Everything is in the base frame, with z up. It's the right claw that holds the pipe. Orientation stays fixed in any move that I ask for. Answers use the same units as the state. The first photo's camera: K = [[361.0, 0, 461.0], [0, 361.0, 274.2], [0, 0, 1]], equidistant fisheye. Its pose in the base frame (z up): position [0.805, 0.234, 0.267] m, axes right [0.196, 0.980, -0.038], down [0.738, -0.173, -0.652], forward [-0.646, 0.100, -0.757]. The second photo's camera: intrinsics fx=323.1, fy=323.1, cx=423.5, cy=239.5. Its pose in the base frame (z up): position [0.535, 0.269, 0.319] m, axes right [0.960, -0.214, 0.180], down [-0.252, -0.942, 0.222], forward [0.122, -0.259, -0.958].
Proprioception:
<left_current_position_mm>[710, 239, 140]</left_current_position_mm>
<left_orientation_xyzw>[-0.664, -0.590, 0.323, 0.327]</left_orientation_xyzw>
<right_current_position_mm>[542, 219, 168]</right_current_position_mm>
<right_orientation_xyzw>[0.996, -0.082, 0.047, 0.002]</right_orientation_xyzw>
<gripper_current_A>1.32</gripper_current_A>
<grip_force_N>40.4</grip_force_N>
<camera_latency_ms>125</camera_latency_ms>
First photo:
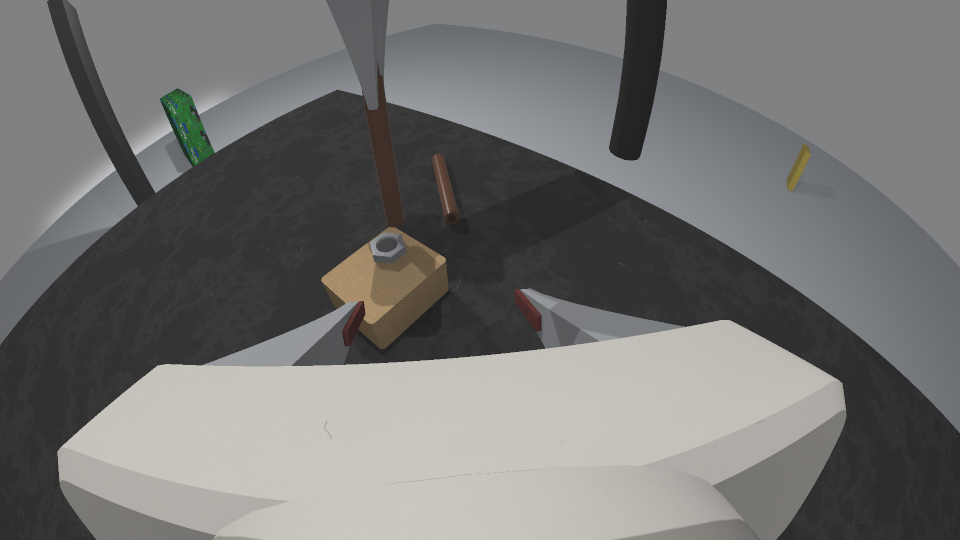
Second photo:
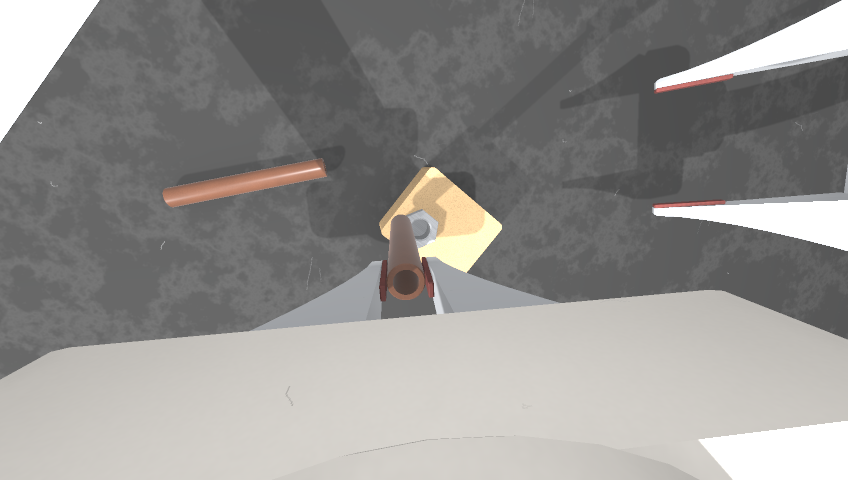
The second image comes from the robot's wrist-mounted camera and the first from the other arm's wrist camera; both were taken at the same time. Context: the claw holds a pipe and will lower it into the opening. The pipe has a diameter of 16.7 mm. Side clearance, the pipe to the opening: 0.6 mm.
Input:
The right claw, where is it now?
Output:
[542, 219, 168]
